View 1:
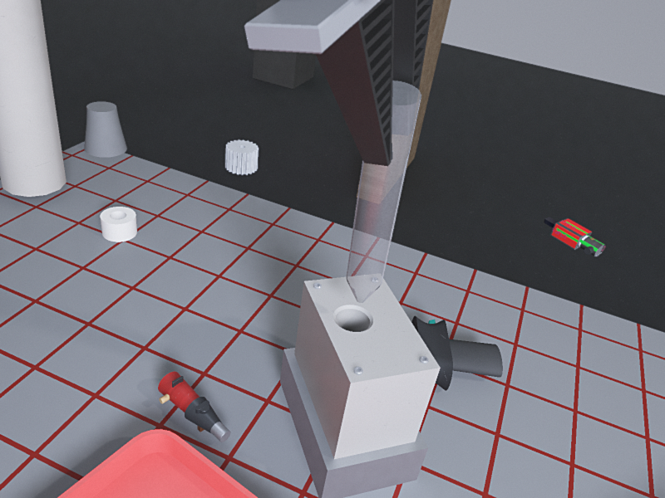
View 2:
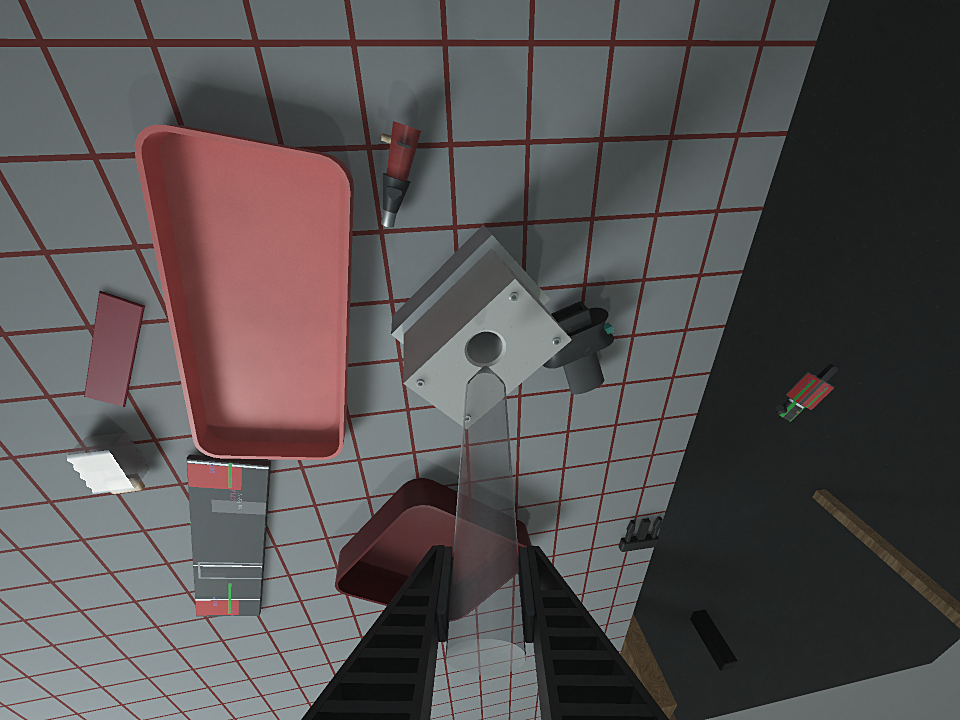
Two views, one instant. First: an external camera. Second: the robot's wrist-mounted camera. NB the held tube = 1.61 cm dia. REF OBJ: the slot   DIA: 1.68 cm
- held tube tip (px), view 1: (360, 299)
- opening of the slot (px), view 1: (353, 318)
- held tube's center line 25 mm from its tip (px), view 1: (367, 262)
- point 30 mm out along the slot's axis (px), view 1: (363, 268)
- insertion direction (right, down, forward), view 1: [-0.13, 0.82, 0.56]
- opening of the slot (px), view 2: (485, 349)
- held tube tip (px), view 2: (485, 370)
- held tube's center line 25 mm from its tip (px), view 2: (485, 406)
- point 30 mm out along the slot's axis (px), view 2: (499, 385)
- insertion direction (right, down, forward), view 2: [-0.17, -0.49, 0.85]
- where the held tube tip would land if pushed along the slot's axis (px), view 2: (480, 354)
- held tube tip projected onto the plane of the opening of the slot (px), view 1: (355, 322)
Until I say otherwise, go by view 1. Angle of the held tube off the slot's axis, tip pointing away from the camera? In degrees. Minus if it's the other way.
10
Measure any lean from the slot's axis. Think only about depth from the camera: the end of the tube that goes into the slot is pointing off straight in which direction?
Away from the camera
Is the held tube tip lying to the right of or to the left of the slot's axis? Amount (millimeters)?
1.6 mm right
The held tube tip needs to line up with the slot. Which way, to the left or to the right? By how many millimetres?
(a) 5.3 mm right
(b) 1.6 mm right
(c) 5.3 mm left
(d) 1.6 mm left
d
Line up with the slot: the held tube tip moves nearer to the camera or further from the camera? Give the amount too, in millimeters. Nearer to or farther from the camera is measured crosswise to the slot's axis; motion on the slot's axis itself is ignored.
3.0 mm further
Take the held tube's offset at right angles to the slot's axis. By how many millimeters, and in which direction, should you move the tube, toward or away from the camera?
3.0 mm away from the camera
